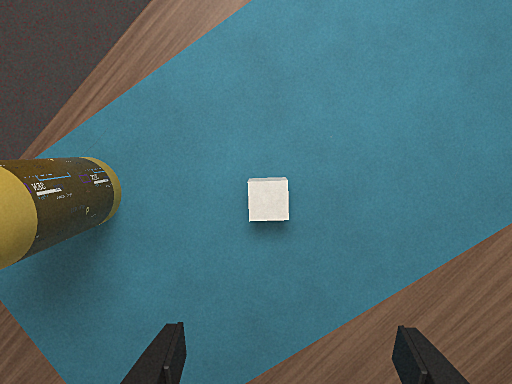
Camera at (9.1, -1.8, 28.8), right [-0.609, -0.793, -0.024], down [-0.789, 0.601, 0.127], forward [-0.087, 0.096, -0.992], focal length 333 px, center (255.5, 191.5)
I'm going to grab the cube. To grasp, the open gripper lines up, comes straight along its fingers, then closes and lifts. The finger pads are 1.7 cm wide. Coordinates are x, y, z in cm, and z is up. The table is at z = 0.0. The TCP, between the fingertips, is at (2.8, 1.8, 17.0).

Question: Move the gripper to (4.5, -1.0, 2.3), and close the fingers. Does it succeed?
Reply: Yes.

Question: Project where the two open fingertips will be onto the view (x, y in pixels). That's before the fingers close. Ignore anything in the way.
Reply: (240, 200) and (339, 201)

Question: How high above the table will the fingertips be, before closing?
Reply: 2.3 cm

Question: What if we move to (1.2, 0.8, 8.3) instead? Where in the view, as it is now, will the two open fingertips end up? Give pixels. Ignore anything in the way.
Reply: (243, 272) and (367, 273)

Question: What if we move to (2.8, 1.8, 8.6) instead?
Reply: (216, 263) and (342, 264)

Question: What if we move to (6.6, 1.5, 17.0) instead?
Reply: (126, 257) and (340, 259)

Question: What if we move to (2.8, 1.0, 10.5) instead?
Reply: (222, 266) and (361, 268)

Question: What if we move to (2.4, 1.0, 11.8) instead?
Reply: (224, 281) and (373, 283)

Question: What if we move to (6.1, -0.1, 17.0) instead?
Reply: (167, 242) and (384, 244)
